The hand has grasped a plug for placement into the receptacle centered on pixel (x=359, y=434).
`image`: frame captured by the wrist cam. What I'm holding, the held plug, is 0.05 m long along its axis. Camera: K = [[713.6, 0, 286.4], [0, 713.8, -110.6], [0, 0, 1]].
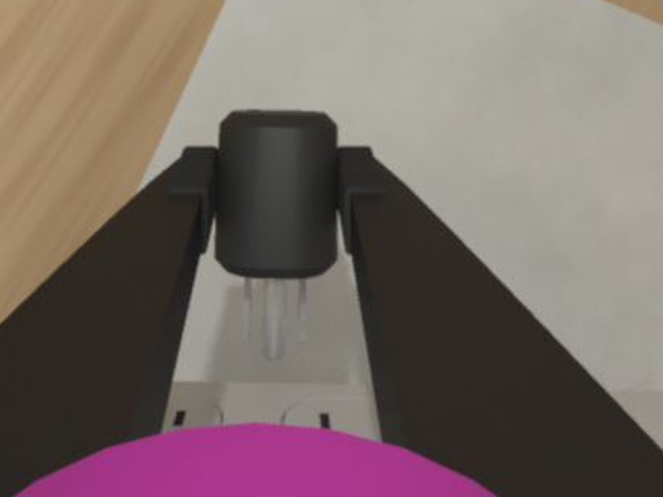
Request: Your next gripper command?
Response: Shift the plug 17.7 mm to the right and 18.8 mm nearer to the camera. Then push it straight in.
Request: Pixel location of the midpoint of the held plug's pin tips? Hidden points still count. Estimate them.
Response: (274, 346)
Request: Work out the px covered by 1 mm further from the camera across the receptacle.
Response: 2.5
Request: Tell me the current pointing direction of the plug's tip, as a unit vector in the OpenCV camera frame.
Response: [-0.02, 0.97, -0.25]
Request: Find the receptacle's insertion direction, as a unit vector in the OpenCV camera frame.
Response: [-0.02, 0.97, -0.25]
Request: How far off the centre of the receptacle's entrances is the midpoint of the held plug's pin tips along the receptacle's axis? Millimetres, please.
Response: 8.2 mm
